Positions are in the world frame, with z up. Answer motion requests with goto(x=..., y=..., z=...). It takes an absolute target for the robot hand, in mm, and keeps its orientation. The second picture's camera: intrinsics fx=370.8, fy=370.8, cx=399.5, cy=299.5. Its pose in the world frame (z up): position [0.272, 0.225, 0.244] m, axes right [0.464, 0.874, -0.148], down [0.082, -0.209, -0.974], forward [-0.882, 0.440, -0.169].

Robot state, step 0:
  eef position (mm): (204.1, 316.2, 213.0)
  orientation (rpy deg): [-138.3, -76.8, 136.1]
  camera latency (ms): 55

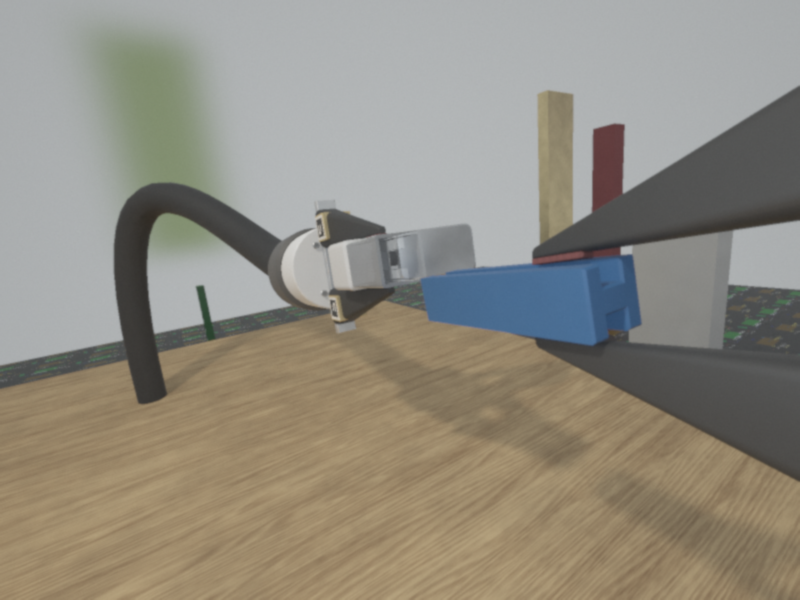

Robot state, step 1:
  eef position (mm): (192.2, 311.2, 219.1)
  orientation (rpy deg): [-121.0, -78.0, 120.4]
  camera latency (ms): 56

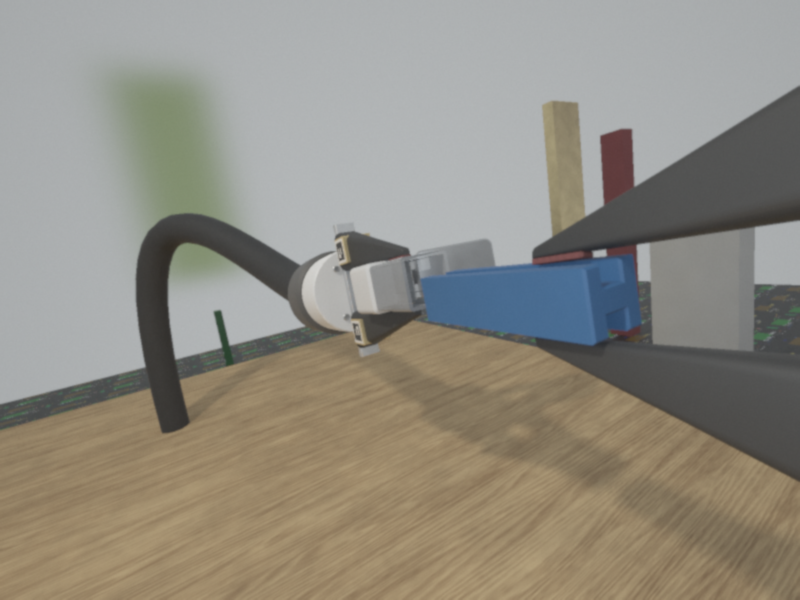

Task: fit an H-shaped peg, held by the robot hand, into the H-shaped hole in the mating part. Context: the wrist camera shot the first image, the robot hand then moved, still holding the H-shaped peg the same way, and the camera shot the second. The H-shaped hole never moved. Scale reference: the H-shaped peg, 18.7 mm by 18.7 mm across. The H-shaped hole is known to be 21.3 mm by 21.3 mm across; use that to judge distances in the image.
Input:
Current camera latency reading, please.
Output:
56 ms

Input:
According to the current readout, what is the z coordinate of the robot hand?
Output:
219.1 mm

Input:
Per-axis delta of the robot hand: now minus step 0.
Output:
(-11.9, -5.0, 6.1)

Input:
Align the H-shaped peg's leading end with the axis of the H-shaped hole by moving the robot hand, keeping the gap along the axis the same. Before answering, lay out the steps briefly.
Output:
Now at (192.2, 311.2, 219.1)
Move by (-0.8, 0.1, 7.2)
x: 192.2 - 0.8 = 191.4
y: 311.2 + 0.1 = 311.3
z: 219.1 + 7.2 = 226.3
So: goto(x=191.4, y=311.3, z=226.3)
